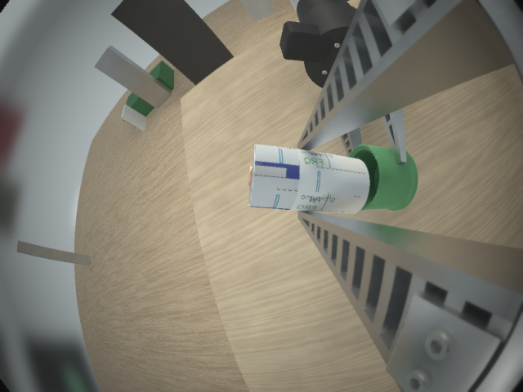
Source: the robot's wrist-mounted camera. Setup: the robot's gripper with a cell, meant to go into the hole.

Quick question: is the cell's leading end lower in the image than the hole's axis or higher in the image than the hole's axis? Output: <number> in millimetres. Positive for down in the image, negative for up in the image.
6
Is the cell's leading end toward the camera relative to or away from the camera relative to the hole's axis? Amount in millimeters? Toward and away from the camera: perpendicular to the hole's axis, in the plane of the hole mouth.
2 mm toward
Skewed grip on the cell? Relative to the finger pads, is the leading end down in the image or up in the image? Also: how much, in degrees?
4.9° down
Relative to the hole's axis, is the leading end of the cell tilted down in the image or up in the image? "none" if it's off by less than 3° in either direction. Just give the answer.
Down
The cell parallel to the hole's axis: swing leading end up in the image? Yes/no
Yes
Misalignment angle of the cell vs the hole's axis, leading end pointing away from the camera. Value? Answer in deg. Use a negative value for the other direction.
-1.0
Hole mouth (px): [359, 176]
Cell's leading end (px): [354, 186]
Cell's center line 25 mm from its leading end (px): [316, 181]
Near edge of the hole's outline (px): [376, 176]
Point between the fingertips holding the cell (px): [301, 181]
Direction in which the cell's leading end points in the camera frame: [0.99, 0.08, 0.11]
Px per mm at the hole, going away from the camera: 0.9
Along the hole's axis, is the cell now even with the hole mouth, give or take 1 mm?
No
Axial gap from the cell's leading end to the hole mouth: 6 mm
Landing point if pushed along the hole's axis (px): [361, 186]
